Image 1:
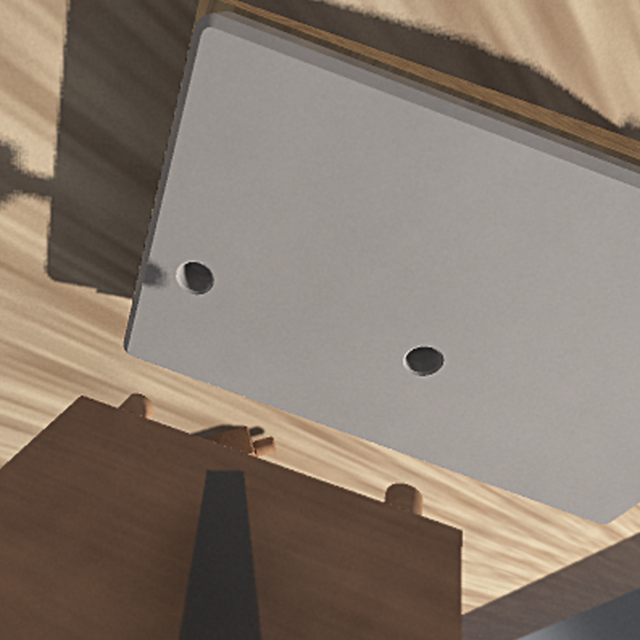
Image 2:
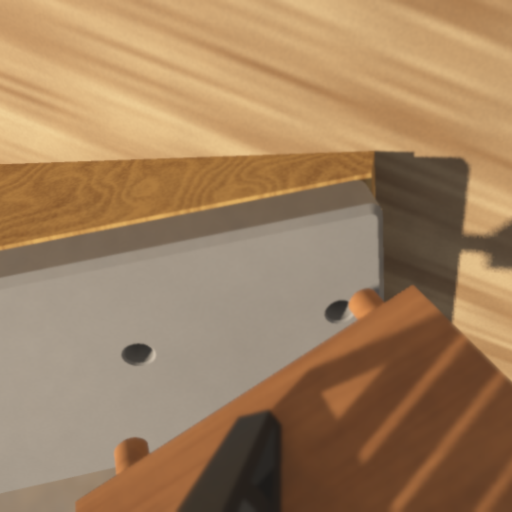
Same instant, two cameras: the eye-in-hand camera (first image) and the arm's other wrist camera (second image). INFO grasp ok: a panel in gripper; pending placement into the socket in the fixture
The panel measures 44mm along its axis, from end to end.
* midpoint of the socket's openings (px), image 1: (309, 320)
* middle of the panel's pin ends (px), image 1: (261, 444)
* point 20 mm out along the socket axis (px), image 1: (303, 395)
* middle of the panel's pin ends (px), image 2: (248, 370)
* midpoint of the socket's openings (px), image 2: (240, 333)
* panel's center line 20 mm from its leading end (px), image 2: (294, 478)
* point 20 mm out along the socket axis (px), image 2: (248, 411)
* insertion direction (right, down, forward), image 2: [-0.16, -0.58, 0.80]
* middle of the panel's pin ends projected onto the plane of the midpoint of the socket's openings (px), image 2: (239, 289)
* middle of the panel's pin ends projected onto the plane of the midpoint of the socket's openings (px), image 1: (275, 362)
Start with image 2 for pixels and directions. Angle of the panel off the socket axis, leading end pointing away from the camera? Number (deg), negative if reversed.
+1
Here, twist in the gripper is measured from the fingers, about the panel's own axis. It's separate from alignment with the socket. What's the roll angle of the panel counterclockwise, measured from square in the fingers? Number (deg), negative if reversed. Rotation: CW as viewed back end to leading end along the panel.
+1
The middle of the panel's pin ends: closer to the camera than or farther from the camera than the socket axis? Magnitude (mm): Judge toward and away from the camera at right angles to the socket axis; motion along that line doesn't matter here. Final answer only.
closer, 12.3 mm
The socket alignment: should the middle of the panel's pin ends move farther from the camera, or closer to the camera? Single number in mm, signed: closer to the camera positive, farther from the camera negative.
-12.3
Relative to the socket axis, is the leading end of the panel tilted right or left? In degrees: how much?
left, 13°
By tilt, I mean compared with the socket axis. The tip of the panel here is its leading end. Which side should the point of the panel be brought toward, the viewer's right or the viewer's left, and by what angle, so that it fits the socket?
The viewer's right, 13°
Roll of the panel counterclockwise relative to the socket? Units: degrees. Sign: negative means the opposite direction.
+15
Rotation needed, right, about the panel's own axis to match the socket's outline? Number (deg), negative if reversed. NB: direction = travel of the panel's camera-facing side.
+15
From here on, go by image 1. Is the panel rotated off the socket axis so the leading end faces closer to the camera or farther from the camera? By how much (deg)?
farther, 4°
